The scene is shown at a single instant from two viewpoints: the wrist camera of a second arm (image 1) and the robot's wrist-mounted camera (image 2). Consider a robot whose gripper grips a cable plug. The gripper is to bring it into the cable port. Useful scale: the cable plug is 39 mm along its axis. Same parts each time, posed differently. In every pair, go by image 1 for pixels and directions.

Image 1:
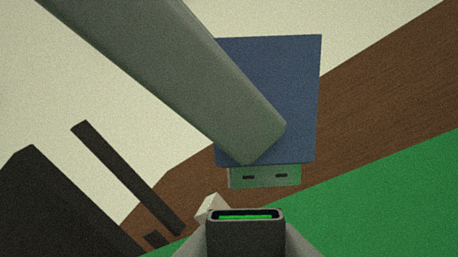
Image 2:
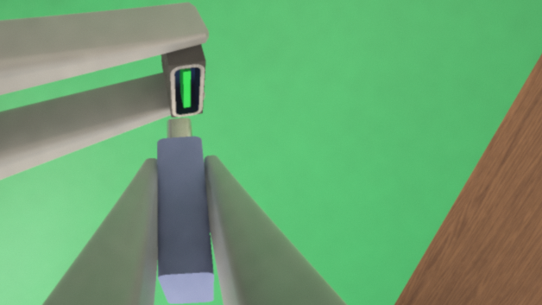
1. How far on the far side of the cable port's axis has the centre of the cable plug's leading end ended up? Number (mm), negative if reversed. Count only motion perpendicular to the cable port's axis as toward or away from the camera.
-3.7
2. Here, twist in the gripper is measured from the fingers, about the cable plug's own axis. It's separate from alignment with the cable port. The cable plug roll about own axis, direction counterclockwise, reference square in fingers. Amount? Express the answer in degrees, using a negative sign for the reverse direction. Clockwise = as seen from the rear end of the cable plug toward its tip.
+2.1
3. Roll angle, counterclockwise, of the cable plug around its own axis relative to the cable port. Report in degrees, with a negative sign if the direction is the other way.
+2.9
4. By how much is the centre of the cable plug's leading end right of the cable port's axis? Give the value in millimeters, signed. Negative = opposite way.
+5.7
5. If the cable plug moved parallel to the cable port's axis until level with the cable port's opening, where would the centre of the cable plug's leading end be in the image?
[263, 219]

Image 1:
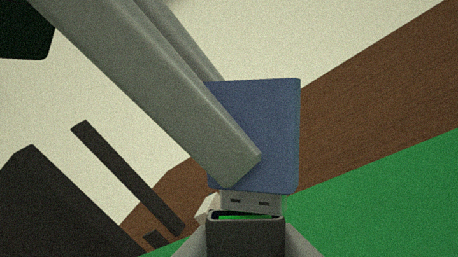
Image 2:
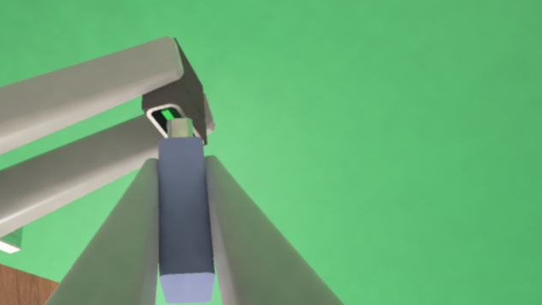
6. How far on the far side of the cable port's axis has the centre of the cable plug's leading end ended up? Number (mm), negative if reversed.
+0.1
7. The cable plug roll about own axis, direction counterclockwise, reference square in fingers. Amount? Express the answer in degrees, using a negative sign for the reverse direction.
0.0
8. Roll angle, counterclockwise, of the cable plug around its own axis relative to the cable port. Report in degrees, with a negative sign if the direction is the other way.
-20.4
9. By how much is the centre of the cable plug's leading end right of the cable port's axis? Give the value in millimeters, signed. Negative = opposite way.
+2.5
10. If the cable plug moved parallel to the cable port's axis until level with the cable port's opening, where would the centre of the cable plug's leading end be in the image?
[253, 214]

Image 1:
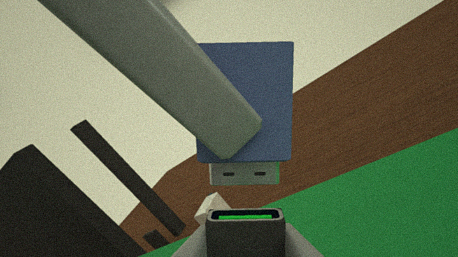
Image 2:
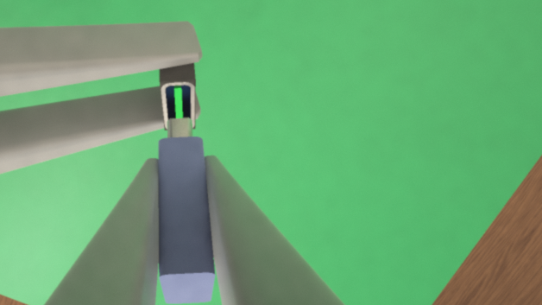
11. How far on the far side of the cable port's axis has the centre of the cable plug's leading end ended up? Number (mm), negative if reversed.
0.0
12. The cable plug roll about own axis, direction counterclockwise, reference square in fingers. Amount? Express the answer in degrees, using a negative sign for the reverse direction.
0.0
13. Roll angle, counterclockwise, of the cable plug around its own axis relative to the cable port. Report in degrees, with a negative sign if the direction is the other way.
0.0
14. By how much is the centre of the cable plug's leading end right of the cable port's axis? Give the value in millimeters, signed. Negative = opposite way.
0.0
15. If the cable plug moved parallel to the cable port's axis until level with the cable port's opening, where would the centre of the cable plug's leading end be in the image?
[245, 214]

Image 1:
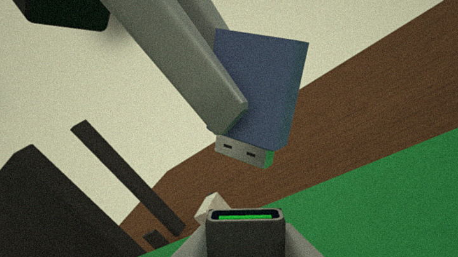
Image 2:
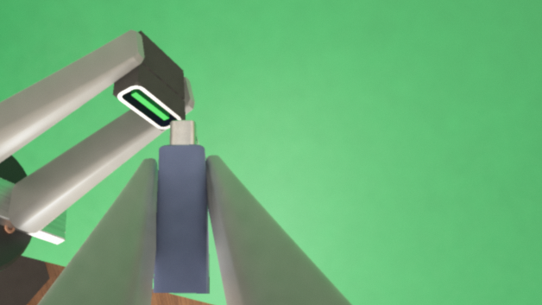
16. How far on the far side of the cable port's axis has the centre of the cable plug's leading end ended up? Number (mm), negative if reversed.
+13.2
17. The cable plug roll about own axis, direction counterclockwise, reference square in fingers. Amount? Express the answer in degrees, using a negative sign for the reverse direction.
+4.3
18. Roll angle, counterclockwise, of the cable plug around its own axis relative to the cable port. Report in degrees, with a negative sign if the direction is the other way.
-30.5
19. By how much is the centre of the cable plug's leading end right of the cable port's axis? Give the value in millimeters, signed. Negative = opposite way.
-0.4
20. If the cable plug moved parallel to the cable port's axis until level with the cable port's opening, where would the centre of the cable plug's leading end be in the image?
[243, 199]

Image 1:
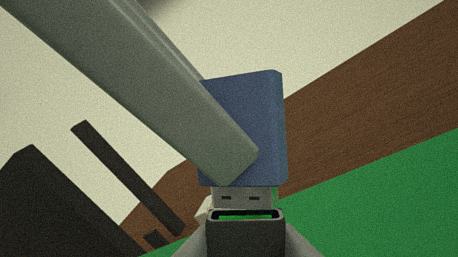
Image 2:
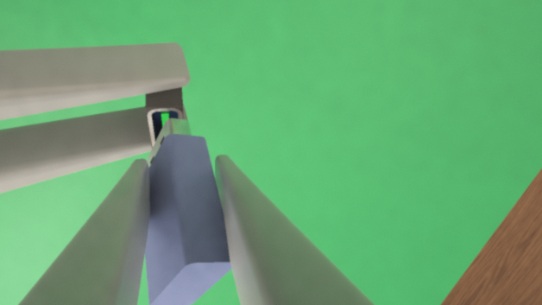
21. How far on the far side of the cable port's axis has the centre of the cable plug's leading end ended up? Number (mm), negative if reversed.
0.0
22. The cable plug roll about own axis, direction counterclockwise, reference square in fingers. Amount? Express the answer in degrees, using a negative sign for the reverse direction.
-21.8
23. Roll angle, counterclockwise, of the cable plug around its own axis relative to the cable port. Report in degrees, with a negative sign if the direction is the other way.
-22.0
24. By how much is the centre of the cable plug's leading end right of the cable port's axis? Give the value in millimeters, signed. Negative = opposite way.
0.0
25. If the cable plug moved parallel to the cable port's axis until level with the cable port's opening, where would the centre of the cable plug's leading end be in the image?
[245, 214]
